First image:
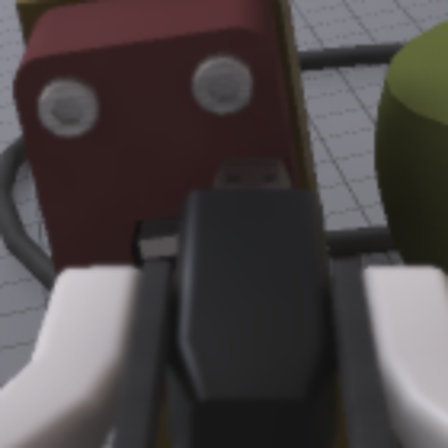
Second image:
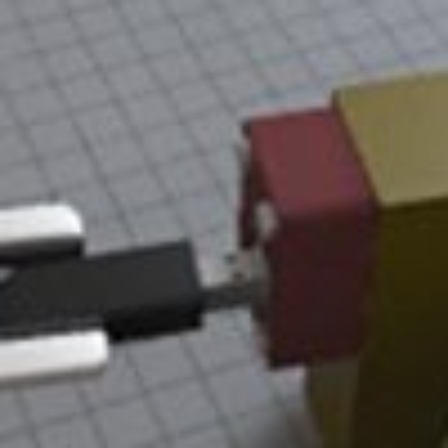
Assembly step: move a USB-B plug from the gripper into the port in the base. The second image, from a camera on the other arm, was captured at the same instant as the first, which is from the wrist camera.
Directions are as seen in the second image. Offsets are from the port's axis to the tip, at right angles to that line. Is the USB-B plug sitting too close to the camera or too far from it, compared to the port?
Too close
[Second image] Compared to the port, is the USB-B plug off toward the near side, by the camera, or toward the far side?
Toward the near side, 11.1 mm.
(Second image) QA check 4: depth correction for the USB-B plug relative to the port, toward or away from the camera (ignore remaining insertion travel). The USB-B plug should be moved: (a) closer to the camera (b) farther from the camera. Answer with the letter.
b
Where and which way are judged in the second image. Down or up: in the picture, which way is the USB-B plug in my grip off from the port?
down
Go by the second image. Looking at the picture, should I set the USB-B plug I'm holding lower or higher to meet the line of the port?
higher
